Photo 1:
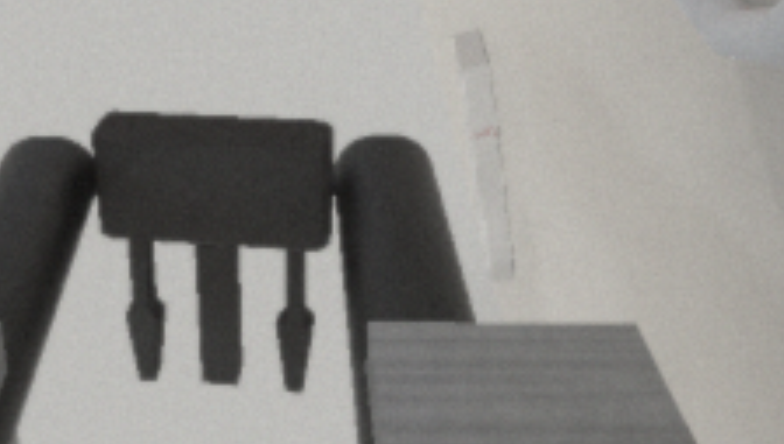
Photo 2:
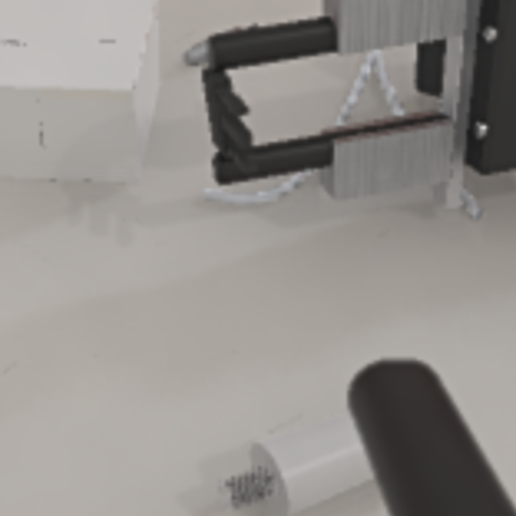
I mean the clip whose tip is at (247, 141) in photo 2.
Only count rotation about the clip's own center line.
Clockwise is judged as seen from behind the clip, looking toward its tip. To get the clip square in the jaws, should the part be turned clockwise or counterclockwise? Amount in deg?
7° counterclockwise
